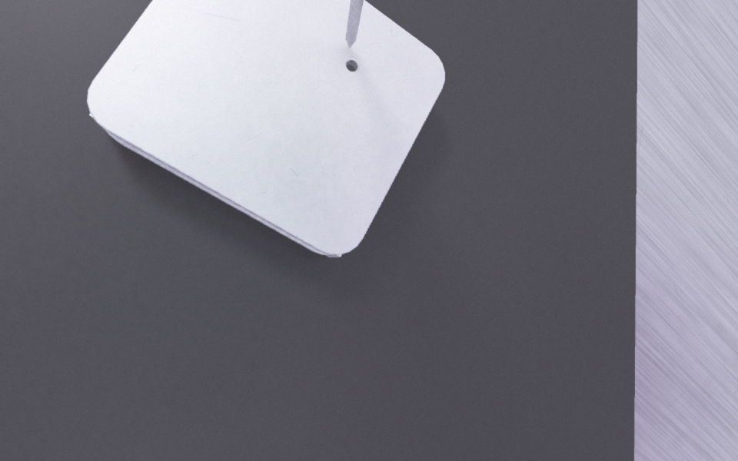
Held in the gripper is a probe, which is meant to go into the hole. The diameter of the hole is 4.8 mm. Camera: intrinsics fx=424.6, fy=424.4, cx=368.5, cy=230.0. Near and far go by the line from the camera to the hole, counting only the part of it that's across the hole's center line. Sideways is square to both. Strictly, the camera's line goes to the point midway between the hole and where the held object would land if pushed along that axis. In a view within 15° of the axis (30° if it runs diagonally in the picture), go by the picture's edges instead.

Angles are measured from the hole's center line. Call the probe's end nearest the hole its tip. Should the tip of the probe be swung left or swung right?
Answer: It should be swung left.
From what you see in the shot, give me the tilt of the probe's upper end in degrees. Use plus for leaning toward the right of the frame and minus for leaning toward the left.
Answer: -10°
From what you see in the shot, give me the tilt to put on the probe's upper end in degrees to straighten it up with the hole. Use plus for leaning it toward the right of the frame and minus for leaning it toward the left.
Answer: 10°
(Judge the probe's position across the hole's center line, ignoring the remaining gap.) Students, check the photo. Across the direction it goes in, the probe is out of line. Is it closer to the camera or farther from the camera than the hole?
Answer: Farther
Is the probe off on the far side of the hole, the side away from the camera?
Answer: Yes
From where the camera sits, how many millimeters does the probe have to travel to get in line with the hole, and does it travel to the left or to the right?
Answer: 4.5 mm, to the right
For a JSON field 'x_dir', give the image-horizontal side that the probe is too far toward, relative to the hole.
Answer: left
